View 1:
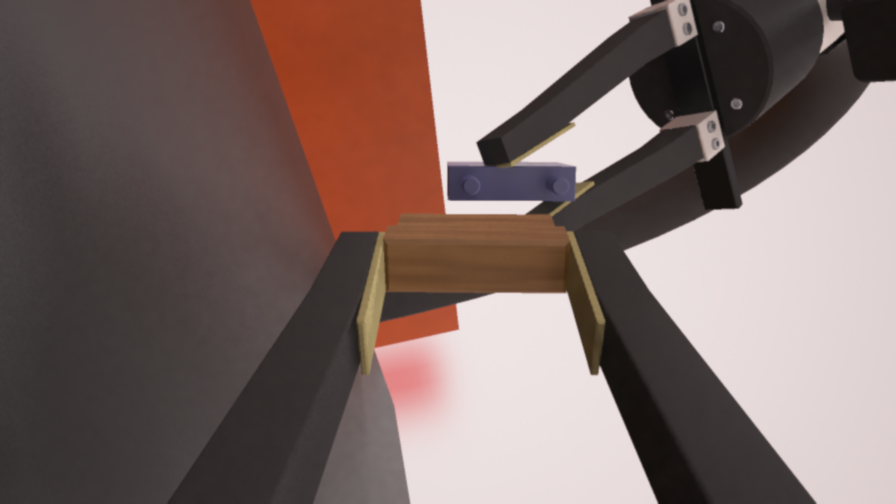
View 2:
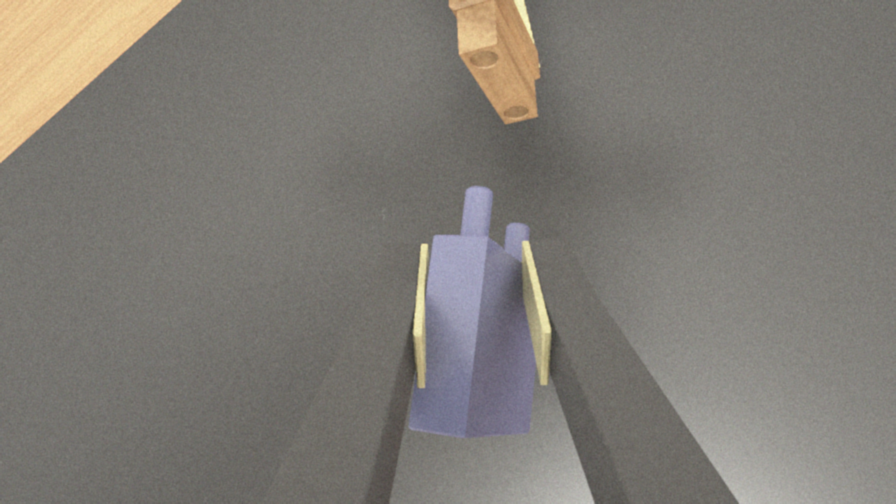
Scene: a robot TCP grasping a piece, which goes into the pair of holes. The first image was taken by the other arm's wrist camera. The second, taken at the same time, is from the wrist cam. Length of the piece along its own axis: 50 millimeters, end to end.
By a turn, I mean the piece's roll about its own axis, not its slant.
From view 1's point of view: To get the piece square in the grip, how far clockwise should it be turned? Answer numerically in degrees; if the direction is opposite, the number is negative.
-22
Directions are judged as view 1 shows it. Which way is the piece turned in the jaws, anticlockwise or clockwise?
Clockwise
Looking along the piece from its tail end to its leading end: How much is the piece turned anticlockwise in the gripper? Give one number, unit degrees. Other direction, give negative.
22
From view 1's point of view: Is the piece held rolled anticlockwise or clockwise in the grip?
Clockwise
